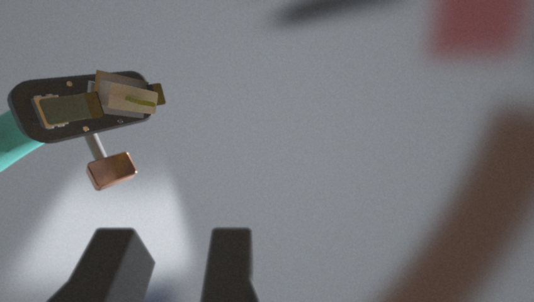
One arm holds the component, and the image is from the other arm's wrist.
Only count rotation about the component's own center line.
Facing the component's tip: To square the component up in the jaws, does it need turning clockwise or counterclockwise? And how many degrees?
20.3° counterclockwise

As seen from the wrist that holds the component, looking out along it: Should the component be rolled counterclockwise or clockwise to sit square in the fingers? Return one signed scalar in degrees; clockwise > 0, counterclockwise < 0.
20.3

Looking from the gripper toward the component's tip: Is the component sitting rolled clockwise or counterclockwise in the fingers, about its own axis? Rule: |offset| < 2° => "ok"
Counterclockwise

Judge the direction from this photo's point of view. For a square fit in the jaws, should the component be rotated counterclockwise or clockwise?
Counterclockwise
